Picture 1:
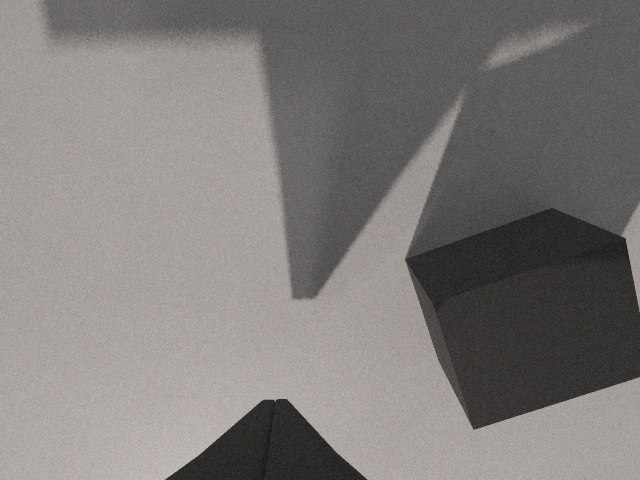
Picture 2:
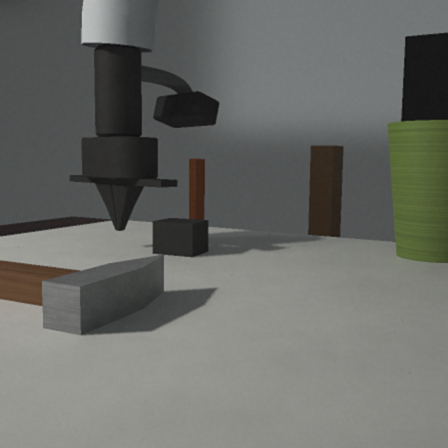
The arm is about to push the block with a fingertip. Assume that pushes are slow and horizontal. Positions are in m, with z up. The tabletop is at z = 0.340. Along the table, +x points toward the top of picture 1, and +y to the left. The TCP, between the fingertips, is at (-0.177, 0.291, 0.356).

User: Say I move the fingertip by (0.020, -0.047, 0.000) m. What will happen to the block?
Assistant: It slides along with almost no turn.
